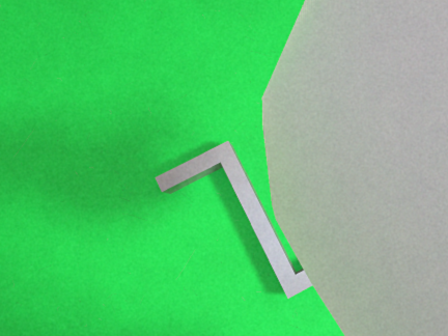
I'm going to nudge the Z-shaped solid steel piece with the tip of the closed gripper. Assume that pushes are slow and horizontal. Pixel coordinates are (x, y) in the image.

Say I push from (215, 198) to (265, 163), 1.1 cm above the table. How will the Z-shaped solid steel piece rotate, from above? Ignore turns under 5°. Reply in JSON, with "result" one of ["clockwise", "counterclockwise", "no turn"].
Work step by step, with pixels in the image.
In the image, it goes mostly right.
The center of mass is at (258, 217).
The push's line passes above the center of mass.
Pushing right, above the center of mass, turns it clockwise.
Answer: {"result": "clockwise"}
